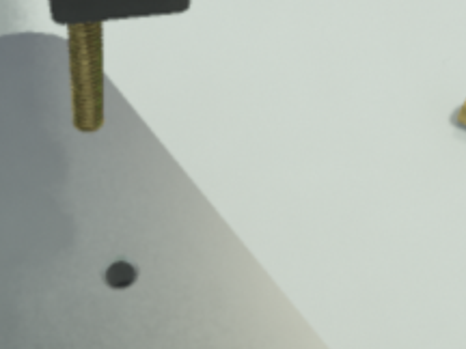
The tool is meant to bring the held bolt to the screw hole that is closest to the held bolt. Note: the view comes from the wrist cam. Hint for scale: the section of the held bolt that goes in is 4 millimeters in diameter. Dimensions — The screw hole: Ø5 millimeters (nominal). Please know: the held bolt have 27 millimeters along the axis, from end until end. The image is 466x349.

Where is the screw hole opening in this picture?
(119, 272)
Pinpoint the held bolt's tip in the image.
(88, 122)
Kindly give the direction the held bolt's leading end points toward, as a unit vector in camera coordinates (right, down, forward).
[0.03, 0.69, 0.72]
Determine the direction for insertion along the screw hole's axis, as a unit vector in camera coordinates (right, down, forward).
[0.16, 0.61, 0.78]
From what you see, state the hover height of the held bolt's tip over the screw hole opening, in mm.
43.7
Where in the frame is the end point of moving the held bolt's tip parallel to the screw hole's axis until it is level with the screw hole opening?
(130, 288)
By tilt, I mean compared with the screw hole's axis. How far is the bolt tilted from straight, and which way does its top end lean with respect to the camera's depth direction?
4 degrees, top end away from the camera
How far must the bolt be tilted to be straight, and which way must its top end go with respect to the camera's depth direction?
4 degrees, top end toward the camera
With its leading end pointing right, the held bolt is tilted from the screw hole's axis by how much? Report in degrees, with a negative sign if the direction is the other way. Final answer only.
-9
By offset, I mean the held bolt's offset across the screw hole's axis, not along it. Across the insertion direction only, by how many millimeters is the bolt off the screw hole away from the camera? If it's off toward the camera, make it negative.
-3.4 mm
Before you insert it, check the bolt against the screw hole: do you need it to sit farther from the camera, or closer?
Farther
